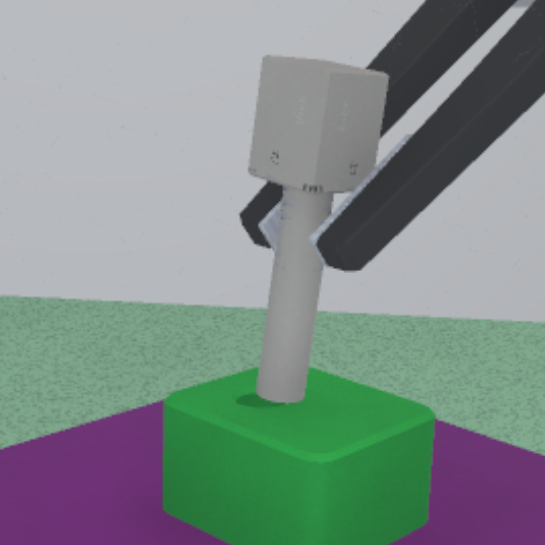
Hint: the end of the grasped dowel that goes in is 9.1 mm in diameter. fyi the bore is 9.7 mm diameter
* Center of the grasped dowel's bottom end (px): x=280, y=393
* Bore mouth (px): x=261, y=396
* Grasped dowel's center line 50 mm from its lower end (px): x=317, y=131
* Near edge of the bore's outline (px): x=260, y=405
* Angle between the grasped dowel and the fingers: 49.7°
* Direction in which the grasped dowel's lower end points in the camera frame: [-0.15, 0.96, 0.23]
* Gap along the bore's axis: 2.4 mm
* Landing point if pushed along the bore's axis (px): x=279, y=405

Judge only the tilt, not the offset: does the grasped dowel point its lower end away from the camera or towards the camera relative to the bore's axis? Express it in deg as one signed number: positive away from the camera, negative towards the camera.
1.3

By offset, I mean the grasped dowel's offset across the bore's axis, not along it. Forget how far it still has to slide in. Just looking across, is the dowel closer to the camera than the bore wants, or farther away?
closer

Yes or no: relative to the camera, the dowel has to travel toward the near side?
No

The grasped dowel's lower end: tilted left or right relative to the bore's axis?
Left

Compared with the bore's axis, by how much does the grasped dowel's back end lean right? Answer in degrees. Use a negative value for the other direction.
5.4

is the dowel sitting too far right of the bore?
yes

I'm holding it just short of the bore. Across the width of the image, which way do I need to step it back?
To the left.
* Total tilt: 5.5°
